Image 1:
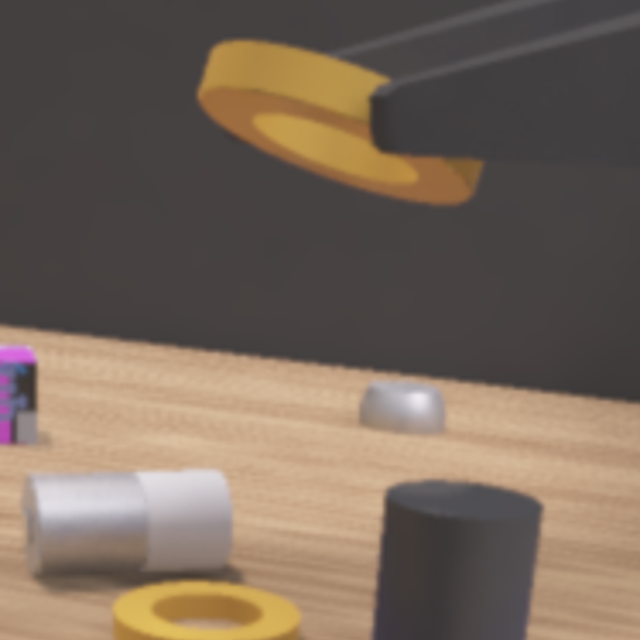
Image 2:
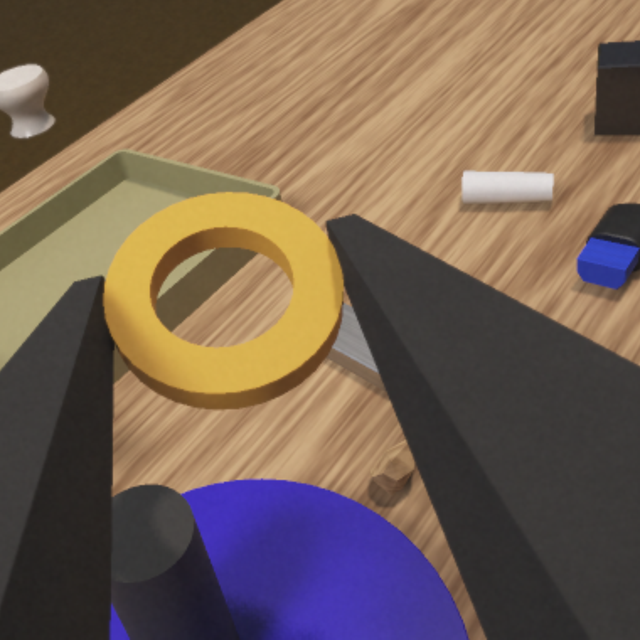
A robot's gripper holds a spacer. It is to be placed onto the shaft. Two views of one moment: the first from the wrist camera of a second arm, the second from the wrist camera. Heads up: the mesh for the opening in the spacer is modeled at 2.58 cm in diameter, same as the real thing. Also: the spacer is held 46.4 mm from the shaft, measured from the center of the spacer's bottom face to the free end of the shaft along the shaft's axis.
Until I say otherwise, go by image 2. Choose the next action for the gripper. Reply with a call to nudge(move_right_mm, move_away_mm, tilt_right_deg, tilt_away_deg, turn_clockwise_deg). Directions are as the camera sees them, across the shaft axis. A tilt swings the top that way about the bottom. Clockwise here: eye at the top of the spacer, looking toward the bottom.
nudge(-30.6, -3.7, 0, 19, 0)
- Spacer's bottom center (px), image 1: [335, 150]
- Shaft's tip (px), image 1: [463, 498]
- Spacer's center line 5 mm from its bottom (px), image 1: [346, 116]
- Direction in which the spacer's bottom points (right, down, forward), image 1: [-0.31, 0.94, 0.14]
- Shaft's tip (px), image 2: [139, 530]
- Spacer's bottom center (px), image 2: [224, 303]
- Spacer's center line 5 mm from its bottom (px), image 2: [221, 288]
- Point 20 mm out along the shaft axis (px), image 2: [112, 468]
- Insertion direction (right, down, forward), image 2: [0.25, 0.80, 0.54]
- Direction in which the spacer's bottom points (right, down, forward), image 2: [0.16, 0.61, 0.78]
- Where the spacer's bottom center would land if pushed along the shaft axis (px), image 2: [269, 466]
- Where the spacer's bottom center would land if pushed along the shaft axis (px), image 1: [314, 457]
